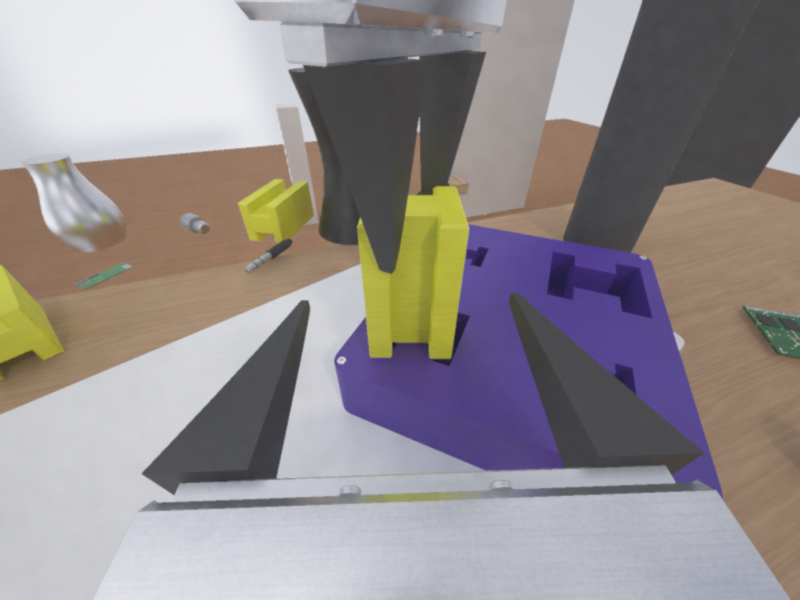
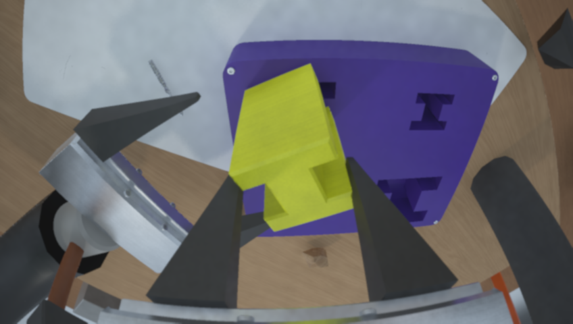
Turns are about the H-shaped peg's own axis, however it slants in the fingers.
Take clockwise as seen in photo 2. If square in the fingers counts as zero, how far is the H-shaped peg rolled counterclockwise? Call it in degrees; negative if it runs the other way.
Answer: 22

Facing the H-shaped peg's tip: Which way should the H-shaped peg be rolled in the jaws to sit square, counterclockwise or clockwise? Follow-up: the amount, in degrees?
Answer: Counterclockwise, 22°

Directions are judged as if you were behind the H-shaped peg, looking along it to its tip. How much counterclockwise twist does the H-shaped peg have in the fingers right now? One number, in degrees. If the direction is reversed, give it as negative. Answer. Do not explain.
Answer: 22

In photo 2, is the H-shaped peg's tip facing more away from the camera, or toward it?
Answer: Away

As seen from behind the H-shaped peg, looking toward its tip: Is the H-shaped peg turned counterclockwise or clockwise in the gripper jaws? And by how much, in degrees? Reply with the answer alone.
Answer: Counterclockwise, 22°
